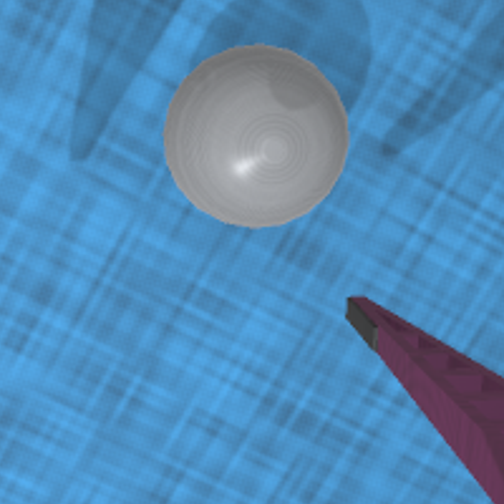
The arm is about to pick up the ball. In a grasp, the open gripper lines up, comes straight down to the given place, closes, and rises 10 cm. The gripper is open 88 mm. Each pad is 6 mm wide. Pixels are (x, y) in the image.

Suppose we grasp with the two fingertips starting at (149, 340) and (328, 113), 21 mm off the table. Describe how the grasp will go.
A finger hits the ball on the way in.
